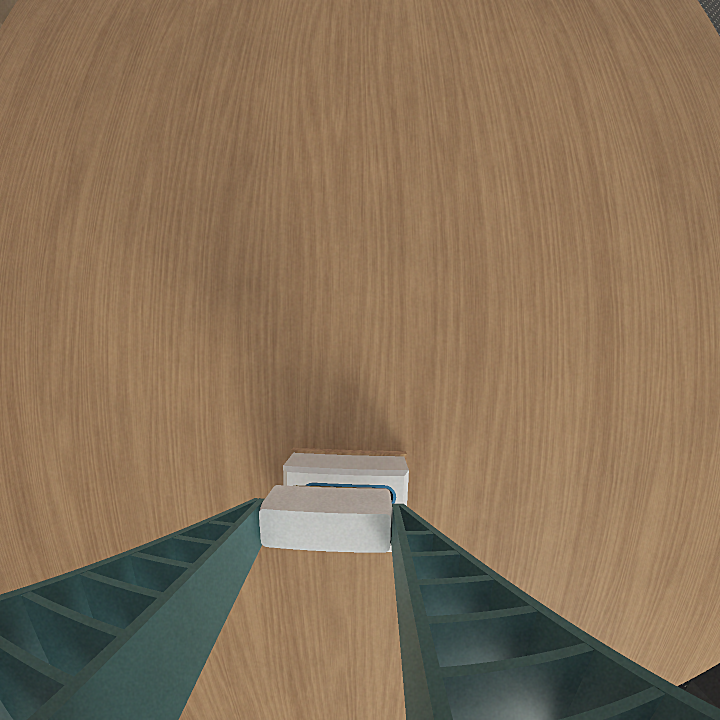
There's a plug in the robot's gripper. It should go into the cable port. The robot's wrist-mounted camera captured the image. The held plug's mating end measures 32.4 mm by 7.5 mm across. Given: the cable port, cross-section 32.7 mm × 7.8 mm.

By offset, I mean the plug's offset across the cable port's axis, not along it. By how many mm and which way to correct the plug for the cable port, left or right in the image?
5 mm right
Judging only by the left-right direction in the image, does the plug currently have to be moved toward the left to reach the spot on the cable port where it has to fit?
No
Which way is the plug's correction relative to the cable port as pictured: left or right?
Right
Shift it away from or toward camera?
Away
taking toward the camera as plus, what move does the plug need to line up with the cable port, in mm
-2 mm
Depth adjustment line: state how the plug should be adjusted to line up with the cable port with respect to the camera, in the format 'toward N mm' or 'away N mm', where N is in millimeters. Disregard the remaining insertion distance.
away 2 mm
